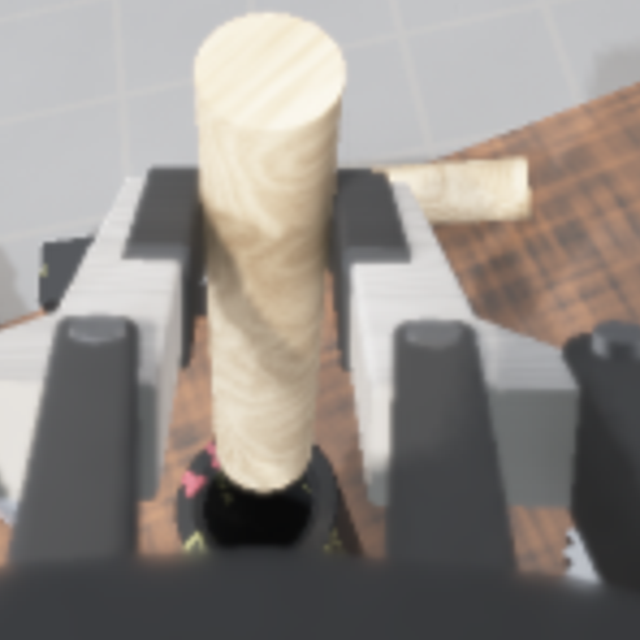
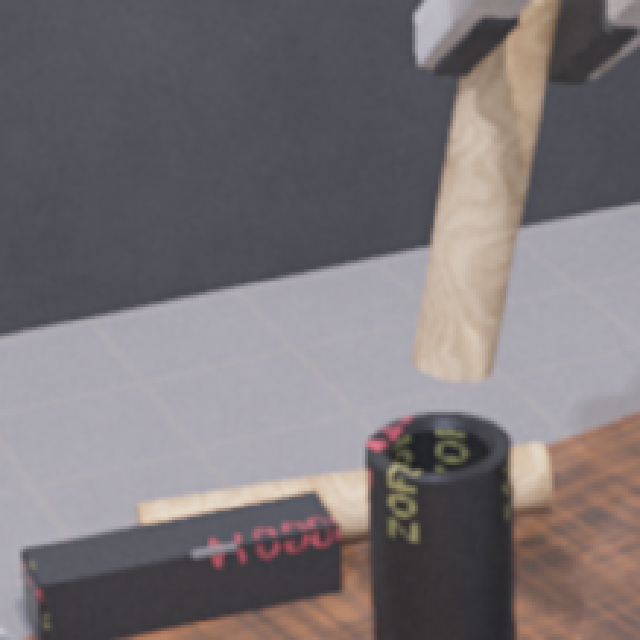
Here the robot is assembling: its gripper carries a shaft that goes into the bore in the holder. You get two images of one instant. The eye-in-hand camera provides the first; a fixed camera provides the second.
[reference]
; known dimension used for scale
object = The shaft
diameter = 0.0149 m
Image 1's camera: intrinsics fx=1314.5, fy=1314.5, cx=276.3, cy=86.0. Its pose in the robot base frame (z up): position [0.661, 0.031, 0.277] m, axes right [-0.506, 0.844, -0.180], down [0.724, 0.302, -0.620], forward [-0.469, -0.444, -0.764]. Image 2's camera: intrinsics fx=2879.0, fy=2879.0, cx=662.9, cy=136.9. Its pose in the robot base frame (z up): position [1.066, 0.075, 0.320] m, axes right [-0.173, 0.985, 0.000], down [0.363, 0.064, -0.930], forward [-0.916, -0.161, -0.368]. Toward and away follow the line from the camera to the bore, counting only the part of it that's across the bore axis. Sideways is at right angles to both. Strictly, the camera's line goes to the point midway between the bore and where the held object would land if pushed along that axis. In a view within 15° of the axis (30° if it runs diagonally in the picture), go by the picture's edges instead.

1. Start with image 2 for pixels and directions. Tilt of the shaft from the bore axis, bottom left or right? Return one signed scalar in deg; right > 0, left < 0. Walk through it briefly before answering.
Bottom at (452, 364)
50 mm back along its center line: (498, 107)
If it were straight, that would be at (444, 108)
The difference has a component of 53.7 px right
At about 5.68 px/mm, that's 53.7 / 5.68 = 9.5 mm
Its tail end leans asin(9.5 / 50) = 11° that way, so its bottom points left
So: -11
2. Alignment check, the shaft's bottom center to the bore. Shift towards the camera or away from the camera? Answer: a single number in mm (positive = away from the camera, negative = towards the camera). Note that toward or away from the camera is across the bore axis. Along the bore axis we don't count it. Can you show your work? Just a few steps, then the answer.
Image 2: bottom at (452, 364), bore at (439, 444)
Image 1: bottom at (264, 443), bore at (255, 500)
Let g be the gap along the axis, d the offset away from image 2's camera, and s the offset to the right in image 2
s ≈ 2.9 mm
In image 2 it looks 14.4 mm out along the axis: 0.89 g + 0.46 d = 14.4
In image 1 it looks 5.1 mm across the axis (right is positive): 0.68 d + 0.74 s = 5.1
Solving: g = 13.9 mm, d = 4.3 mm
So: -4.3
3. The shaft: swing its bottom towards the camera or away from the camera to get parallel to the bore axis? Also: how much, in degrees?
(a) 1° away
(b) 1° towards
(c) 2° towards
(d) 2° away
d
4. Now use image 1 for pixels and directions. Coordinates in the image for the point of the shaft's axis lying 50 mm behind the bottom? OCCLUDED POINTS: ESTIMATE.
(266, 279)
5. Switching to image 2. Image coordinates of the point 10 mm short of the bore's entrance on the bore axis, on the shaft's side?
(437, 395)
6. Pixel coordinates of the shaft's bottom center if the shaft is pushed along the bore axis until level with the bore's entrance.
(454, 432)
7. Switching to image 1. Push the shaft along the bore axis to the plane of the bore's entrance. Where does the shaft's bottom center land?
(280, 478)
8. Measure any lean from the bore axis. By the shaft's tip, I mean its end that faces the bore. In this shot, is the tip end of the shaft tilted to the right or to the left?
It's tilted to the left.
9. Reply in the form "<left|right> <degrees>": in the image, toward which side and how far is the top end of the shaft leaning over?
right 10
